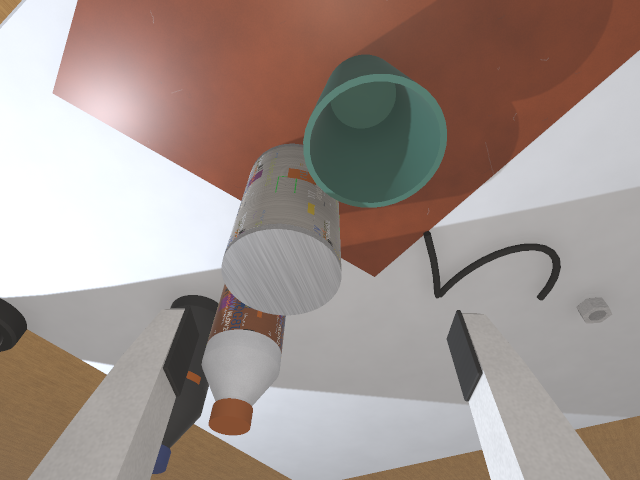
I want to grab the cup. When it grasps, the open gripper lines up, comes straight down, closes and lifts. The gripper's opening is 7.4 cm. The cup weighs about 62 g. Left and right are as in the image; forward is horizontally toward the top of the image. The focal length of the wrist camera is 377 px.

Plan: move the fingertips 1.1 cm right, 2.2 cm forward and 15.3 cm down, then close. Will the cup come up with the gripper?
No.

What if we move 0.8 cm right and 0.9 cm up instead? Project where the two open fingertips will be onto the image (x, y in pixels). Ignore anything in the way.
(214, 348) and (488, 353)

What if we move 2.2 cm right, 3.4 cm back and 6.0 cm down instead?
(292, 265) and (449, 268)
